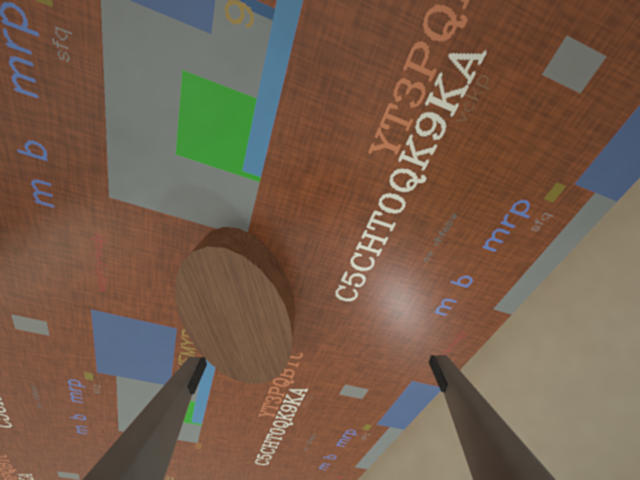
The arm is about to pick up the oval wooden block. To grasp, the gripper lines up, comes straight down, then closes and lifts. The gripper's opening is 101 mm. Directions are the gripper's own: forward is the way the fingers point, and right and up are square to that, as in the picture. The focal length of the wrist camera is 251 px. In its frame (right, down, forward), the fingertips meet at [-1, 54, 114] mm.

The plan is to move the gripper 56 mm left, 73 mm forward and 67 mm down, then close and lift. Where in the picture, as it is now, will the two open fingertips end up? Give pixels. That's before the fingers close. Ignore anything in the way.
[189, 335] and [311, 335]

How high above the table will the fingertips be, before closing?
7 mm

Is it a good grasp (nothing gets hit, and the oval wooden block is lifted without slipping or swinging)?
Yes
